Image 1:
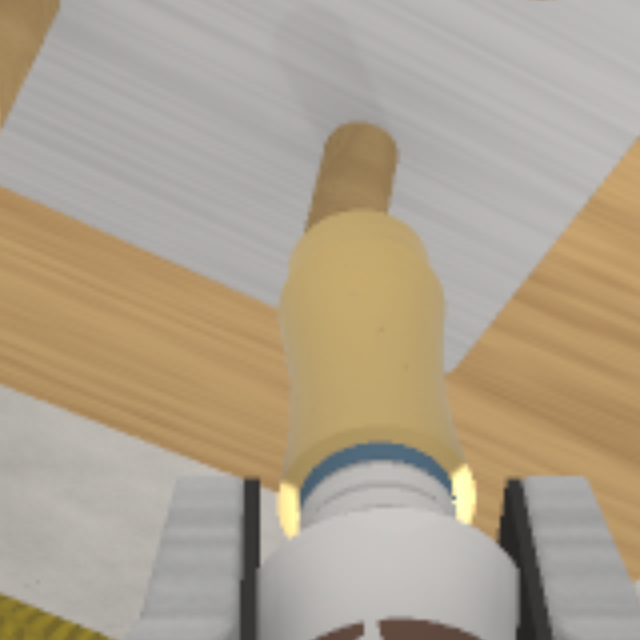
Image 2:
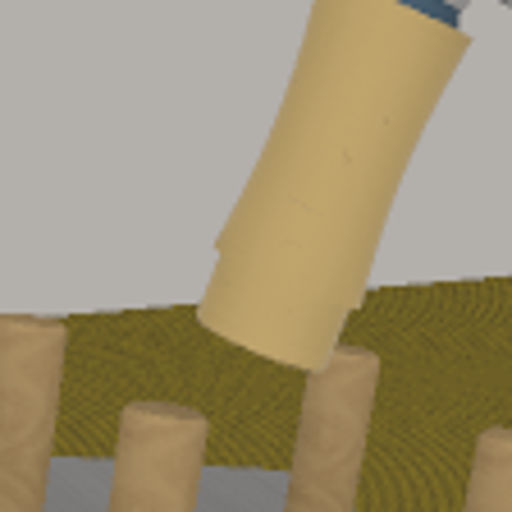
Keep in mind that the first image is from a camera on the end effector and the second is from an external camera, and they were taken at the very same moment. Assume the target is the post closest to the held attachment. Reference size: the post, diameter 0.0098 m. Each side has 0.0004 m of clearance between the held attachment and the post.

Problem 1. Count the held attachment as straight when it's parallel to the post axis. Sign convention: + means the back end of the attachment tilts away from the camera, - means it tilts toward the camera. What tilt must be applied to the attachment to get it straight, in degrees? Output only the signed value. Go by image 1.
+10.0

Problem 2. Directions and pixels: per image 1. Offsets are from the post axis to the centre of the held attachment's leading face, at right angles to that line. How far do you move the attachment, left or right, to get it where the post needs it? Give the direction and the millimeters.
2.6 mm left

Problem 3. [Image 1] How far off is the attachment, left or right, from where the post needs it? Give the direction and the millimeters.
2.6 mm right

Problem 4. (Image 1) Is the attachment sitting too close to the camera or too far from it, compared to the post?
Too close

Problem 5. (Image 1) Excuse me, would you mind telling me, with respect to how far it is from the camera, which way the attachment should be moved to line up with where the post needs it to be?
Farther from the camera

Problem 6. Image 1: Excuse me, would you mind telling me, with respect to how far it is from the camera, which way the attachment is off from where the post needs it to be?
Too near the camera

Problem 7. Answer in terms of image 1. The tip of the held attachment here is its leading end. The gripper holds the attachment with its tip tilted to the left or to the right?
The tip is tilted to the left.
